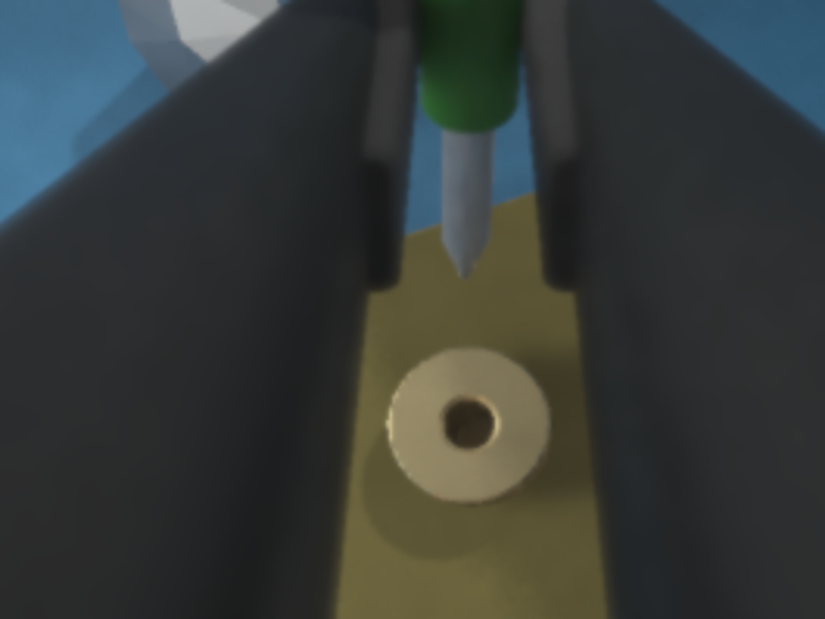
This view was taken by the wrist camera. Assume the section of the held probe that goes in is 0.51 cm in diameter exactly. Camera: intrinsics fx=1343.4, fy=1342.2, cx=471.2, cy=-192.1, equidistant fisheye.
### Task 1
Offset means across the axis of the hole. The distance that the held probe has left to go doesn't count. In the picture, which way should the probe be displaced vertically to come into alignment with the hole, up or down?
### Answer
Down
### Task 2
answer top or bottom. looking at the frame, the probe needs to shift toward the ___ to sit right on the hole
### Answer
bottom
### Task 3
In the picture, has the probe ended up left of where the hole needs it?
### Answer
No
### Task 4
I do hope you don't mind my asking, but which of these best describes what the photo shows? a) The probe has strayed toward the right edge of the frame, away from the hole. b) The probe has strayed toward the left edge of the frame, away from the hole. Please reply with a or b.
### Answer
a
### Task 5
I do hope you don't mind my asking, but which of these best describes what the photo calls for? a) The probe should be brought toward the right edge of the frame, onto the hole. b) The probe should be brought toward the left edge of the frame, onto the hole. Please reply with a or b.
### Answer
b
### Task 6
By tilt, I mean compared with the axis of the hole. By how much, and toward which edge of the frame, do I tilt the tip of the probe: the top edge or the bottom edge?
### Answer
23° toward the top edge
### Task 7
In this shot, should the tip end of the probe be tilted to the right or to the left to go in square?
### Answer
It should be tilted to the right.
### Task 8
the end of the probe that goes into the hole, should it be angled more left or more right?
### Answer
right
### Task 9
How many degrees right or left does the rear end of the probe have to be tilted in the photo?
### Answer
6° left.
